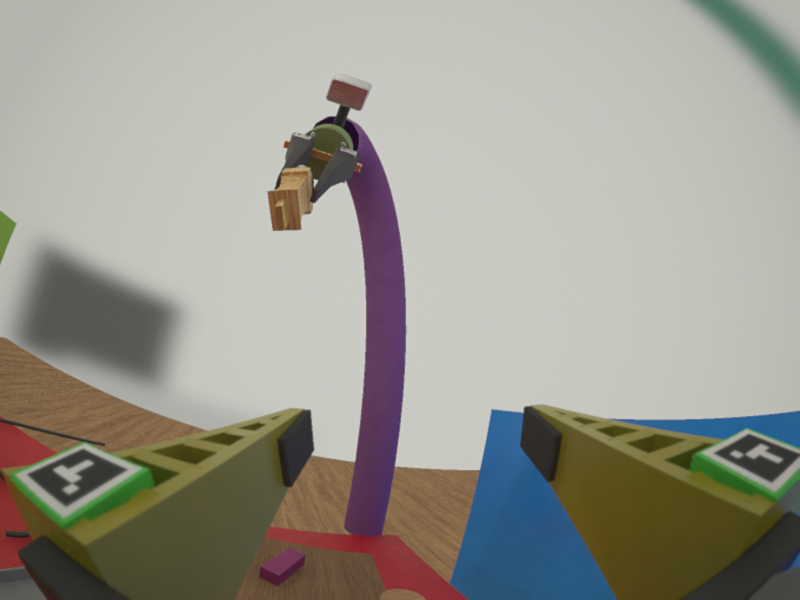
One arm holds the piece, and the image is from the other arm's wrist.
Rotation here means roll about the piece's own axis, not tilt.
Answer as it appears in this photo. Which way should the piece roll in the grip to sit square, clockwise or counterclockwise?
Clockwise
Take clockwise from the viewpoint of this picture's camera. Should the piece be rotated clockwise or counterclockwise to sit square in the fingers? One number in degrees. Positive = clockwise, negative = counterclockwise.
21
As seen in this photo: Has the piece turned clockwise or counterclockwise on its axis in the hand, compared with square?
Counterclockwise
